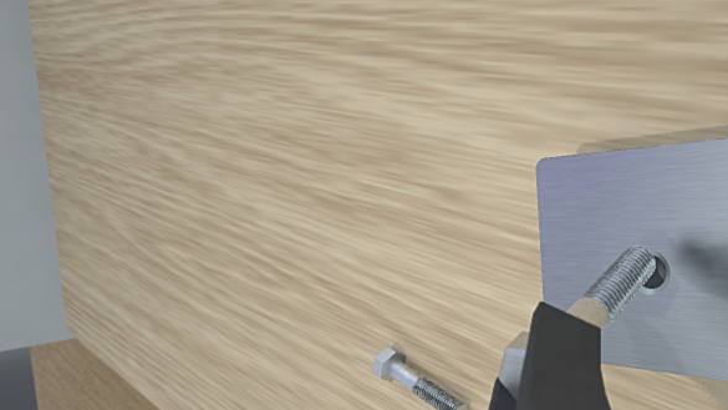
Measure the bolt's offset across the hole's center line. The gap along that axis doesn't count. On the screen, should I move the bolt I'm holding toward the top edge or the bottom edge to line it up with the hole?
bottom

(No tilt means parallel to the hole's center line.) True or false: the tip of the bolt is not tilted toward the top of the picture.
False

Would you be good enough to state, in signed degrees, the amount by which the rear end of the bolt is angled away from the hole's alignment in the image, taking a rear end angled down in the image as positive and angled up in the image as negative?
+19°

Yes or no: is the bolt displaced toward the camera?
Yes
